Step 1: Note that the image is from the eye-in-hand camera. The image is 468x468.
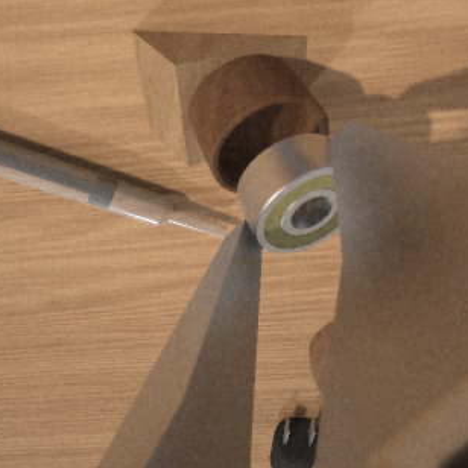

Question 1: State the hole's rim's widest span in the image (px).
109
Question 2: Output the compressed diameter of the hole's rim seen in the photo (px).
71
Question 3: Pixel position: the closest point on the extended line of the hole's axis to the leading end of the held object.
[290, 177]
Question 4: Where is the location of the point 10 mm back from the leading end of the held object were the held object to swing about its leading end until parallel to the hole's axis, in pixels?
[311, 211]
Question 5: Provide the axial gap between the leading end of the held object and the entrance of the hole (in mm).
10
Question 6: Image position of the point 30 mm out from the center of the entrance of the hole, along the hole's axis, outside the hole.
[335, 252]
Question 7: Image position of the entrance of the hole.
[273, 149]
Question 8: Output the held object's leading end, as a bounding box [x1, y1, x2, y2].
[236, 133, 340, 218]
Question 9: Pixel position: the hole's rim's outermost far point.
[290, 177]
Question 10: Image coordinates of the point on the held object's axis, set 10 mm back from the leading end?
[311, 211]
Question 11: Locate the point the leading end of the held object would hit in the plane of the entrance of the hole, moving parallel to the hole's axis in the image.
[273, 149]
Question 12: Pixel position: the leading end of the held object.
[290, 177]
